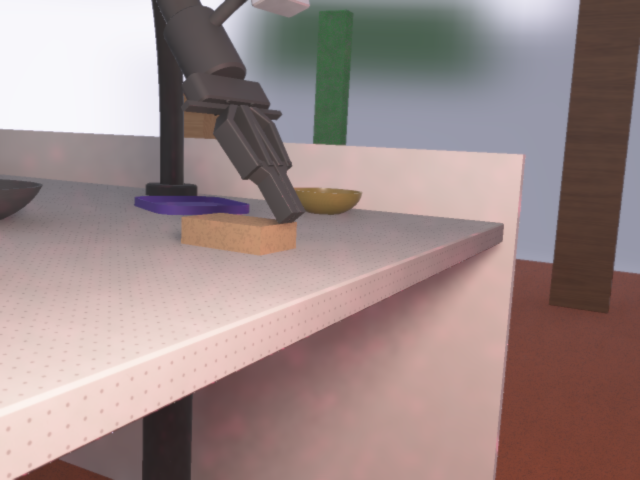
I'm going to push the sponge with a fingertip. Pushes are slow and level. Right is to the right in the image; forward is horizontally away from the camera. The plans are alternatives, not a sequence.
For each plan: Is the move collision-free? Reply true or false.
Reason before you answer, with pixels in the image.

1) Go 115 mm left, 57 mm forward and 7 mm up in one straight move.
Path of the gripper's tip: (292, 217) to (181, 199)
Height above the table: 33 mm to 40 mm
Nothing is in the way.
Answer: true

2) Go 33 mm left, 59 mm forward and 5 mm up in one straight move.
Path of the gripper's tip: (292, 217) to (262, 204)
Height above the table: 33 mm to 38 mm
Nothing is in the way.
Answer: true
